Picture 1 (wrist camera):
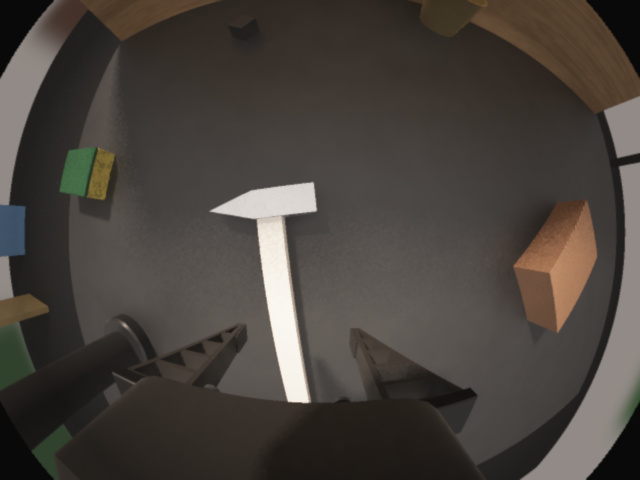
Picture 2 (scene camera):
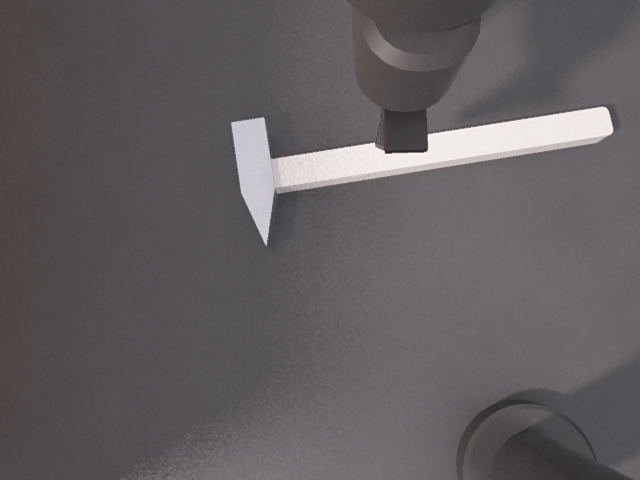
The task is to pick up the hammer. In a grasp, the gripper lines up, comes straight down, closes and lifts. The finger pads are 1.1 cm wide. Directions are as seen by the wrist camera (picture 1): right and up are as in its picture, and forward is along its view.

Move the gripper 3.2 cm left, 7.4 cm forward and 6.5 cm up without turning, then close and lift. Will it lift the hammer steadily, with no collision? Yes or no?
Yes
